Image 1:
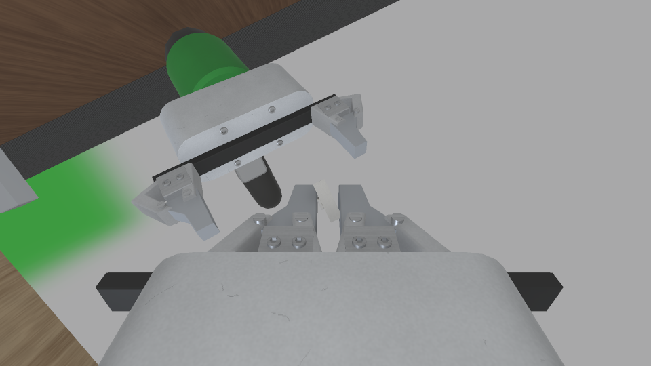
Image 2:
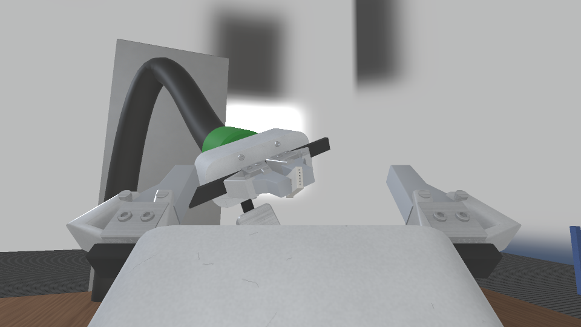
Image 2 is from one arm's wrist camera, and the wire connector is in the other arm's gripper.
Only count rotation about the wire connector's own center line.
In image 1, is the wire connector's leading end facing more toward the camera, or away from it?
away

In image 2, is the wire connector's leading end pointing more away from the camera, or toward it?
toward

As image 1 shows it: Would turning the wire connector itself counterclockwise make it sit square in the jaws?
no
